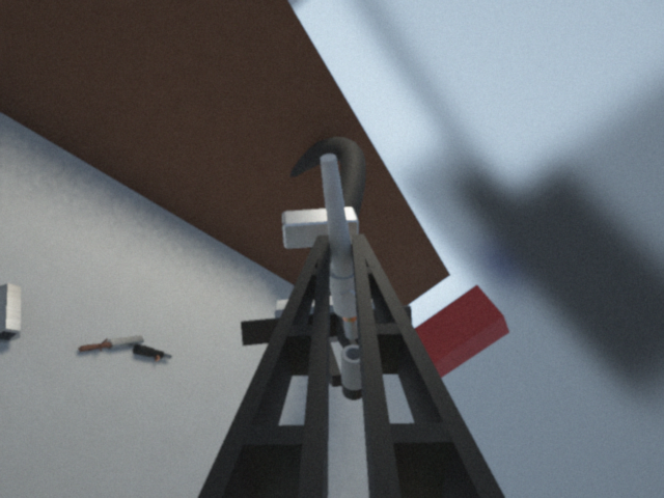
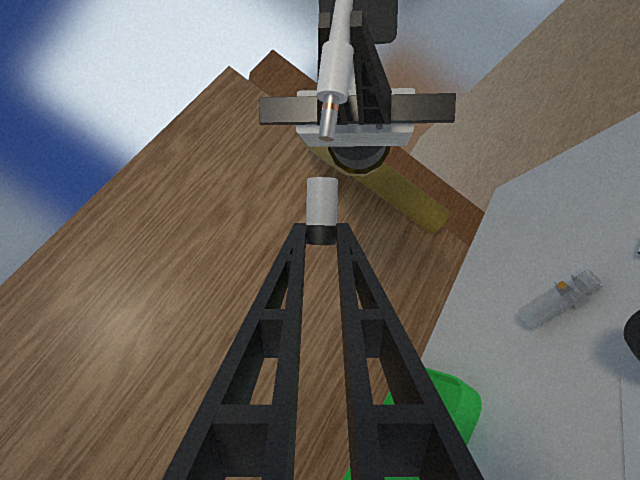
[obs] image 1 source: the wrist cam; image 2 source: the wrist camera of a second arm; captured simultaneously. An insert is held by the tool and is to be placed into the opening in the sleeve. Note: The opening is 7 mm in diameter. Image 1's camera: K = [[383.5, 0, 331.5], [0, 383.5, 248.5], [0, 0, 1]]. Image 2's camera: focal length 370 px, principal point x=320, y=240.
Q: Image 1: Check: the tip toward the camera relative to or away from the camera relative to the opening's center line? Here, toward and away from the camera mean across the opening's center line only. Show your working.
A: Image 1: tip at x=352, y=334, opening at x=353, y=353
Image 2: tip at x=326, y=138, opening at x=322, y=178
Let g be the gap along the axis, d the offset away from image 1's camera, and s the offset to the right in image 1
s ≈ -0.3 mm
In image 1 it looks 7.7 mm out along the axis: 0.7 g + 0.72 d = 7.7
In image 2 it looks 14.8 mm out along the axis: 0.99 g + 0.11 d - 0.02 s = 14.8
Solving: g = 15.4 mm, d = -4.3 mm
So: Toward
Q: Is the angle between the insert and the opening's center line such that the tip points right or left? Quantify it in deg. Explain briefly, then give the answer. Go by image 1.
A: Tip at x=352, y=334
50 mm back along its center line: x=338, y=233
If it were straight, that would be at x=352, y=224
The difference has a component of 13.2 px left
At about 2.98 px/mm, that's 13.2 / 2.98 = 4.4 mm
Its rear end leans asin(4.4 / 50) = 5° that way, so its tip points right
So: Right, 5 deg
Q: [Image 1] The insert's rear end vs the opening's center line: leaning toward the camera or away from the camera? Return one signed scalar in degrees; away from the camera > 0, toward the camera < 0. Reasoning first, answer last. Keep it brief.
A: If it were straight, the insert would be seen about 47° from end-on
It's seen about 41° from end-on
Its rear end leans 47 - 41 = 6° toward the camera, so its tip points away from the camera
So: -6
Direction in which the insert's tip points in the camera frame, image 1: [0.13, 0.80, 0.59]
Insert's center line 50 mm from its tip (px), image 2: x=343, y=10
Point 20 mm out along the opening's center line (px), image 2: x=323, y=123
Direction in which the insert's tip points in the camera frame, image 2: [-0.13, 0.99, -0.04]
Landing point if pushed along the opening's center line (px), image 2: x=325, y=180
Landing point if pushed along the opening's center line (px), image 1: x=352, y=361
